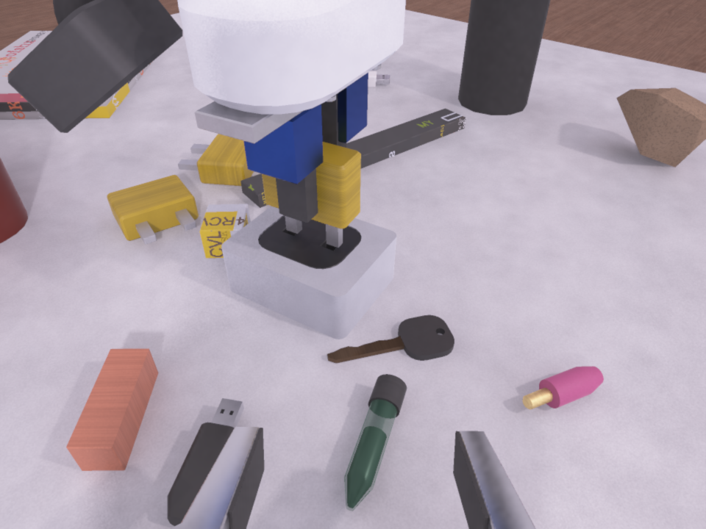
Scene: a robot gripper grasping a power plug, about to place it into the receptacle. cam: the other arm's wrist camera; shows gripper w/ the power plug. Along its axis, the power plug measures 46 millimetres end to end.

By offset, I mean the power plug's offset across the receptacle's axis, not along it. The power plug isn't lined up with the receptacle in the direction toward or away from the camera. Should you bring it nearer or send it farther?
Farther
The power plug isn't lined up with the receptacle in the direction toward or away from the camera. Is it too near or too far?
Too near
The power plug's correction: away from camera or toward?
Away from the camera.
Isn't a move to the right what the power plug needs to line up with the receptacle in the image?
No
